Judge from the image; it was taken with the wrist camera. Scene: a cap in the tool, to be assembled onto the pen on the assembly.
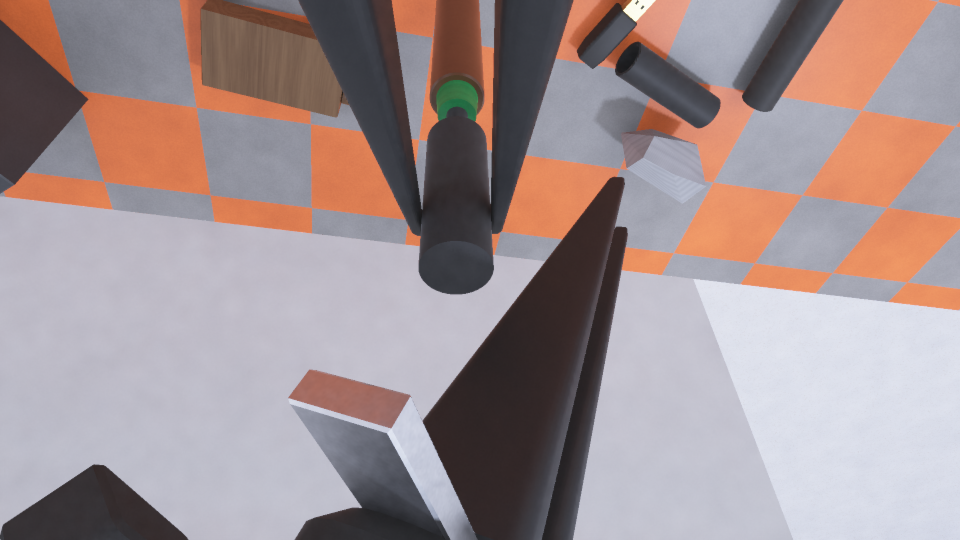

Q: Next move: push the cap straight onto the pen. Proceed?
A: Yes. It's lined up and straight, so guide it straight on.
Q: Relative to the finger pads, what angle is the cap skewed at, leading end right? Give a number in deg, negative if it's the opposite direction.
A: 0
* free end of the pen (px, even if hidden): [456, 128]
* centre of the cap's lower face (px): [456, 142]
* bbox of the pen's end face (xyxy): [450, 122, 463, 134]
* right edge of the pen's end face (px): [463, 128]
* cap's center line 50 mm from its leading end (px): [456, 260]
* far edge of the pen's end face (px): [456, 134]
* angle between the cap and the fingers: 70°
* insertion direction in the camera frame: [-0.02, -0.70, 0.71]
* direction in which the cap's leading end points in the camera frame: [-0.02, -0.70, 0.71]
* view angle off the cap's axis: 33°
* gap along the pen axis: 7.3 mm
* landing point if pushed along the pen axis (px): [456, 128]
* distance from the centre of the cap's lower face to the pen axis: 0.0 mm
